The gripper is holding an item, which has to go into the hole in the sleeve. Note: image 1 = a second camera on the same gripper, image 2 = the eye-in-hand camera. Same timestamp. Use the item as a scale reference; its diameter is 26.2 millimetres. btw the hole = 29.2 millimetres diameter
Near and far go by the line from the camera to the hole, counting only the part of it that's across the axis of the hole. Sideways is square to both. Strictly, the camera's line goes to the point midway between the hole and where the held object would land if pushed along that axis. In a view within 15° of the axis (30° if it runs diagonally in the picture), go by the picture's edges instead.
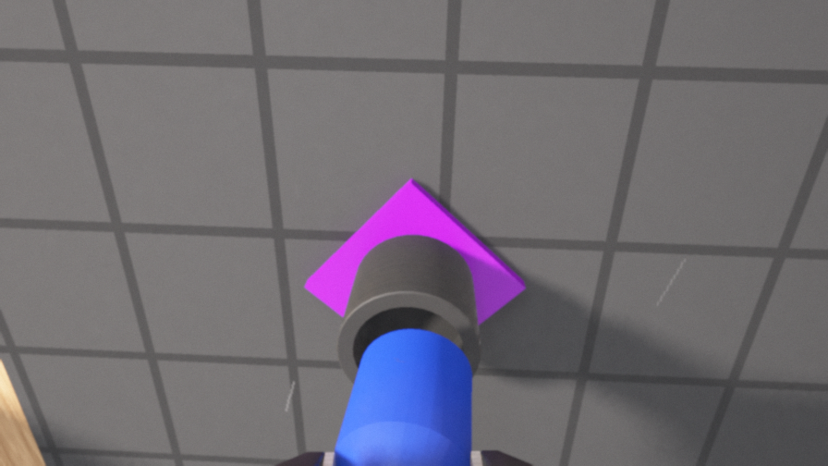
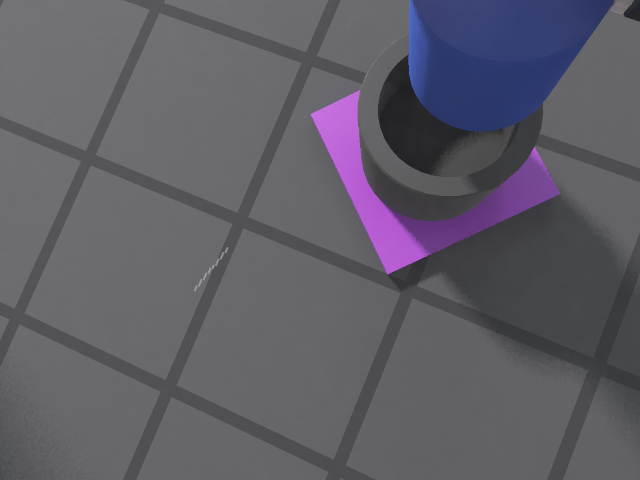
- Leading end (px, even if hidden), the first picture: (415, 373)
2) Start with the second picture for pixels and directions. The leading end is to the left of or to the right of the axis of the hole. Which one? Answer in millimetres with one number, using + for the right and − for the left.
2.3
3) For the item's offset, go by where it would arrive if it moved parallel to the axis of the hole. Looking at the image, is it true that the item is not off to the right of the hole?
No
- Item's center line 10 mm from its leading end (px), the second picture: (491, 33)
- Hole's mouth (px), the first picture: (408, 353)
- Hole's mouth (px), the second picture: (448, 108)
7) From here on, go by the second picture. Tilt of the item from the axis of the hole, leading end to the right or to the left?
Right
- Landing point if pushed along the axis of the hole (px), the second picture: (468, 91)
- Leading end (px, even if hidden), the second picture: (481, 62)
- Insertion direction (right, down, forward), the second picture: [0.11, 0.11, 0.99]
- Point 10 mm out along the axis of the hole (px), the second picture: (456, 88)
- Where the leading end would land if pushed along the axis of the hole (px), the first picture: (418, 339)
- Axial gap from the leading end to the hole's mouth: 12.7 mm
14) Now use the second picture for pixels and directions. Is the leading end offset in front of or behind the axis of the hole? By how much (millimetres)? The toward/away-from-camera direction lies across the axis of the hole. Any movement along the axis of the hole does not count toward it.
Behind, 4.8 mm
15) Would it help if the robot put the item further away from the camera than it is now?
No
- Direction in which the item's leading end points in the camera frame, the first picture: [0.11, -0.45, 0.89]
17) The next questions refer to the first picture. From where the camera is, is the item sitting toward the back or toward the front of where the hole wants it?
front
